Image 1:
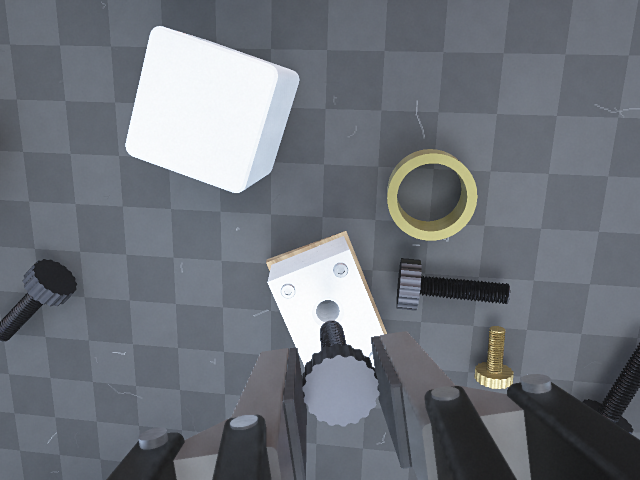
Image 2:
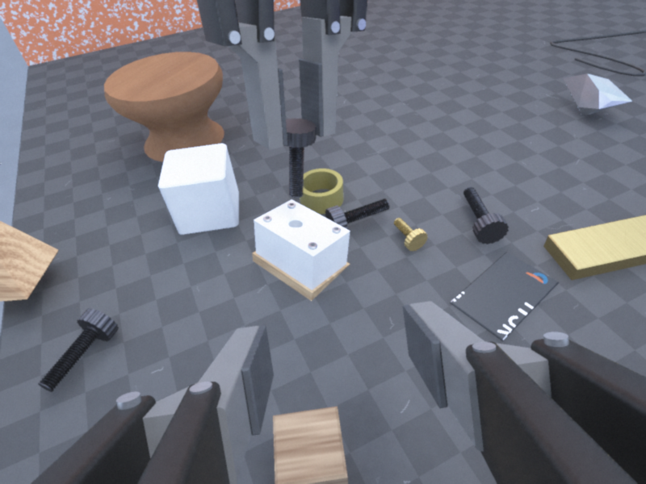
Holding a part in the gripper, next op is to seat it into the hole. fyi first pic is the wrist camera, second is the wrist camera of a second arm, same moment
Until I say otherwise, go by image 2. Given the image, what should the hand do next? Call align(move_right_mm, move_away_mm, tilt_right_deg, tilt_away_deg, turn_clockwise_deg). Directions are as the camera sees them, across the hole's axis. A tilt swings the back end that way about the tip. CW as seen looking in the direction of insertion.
align(-0.1, -0.2, 0, 0, 0)
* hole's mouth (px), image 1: [328, 312]
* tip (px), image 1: [331, 331]
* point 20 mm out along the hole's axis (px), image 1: [331, 333]
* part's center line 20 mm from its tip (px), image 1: [335, 357]
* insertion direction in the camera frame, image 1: [-0.04, -0.20, 0.98]
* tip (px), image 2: [296, 194]
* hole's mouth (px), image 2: [295, 222]
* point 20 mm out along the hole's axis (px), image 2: [295, 192]
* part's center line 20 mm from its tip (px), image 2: [296, 162]
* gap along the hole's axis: 18.5 mm
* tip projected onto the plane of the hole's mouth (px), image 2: [295, 221]
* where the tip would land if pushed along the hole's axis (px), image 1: [328, 312]
